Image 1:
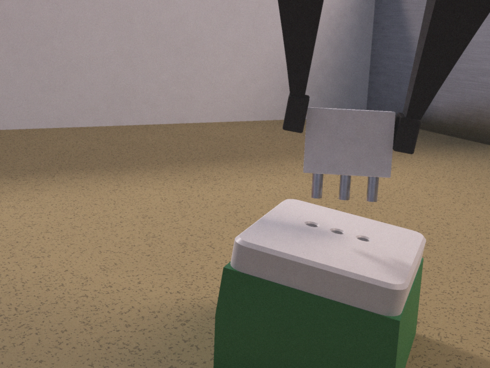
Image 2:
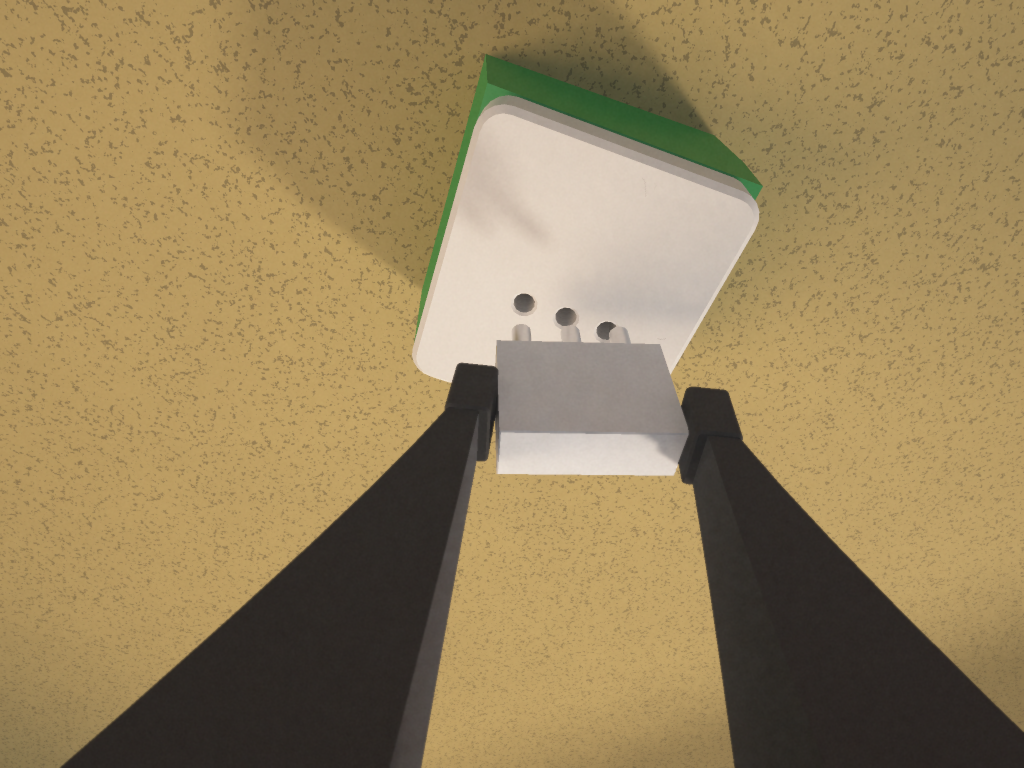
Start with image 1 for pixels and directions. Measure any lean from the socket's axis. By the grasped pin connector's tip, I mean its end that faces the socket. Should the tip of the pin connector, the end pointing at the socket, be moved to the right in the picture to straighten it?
No
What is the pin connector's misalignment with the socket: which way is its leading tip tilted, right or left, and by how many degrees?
Right, 8 degrees
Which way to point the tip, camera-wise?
Away from the camera.
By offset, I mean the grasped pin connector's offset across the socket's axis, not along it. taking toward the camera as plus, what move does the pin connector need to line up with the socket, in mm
-5.1 mm
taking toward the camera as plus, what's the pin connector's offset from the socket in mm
+5.1 mm
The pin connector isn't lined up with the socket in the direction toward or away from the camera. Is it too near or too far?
Too near
